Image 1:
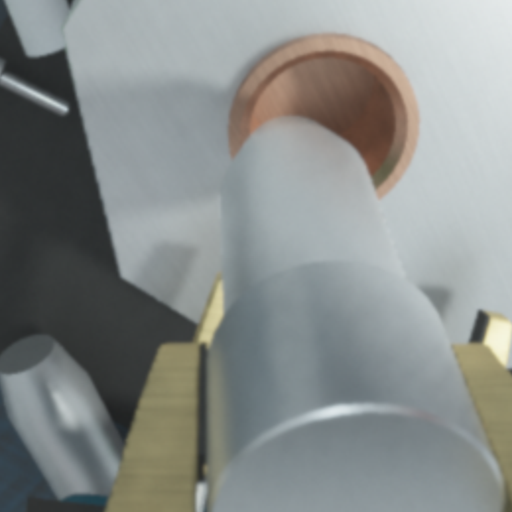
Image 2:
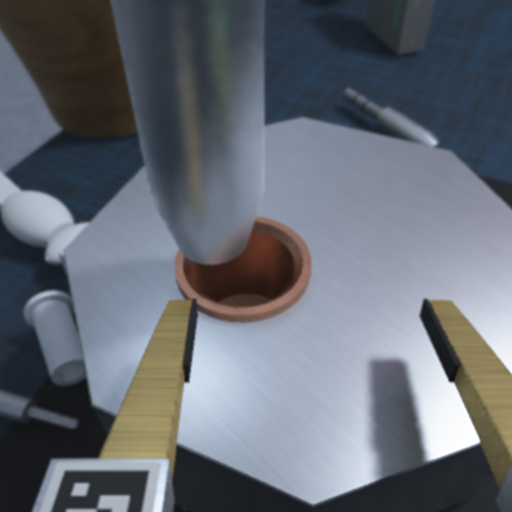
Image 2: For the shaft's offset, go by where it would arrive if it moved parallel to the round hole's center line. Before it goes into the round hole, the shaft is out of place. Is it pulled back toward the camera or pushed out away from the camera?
Pulled back
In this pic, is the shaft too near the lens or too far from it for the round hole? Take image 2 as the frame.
Too near
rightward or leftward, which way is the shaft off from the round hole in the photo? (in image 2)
leftward
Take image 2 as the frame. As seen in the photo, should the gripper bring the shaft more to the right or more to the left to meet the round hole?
It should bring it more to the right.
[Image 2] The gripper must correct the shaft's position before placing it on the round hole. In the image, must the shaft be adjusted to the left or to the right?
To the right
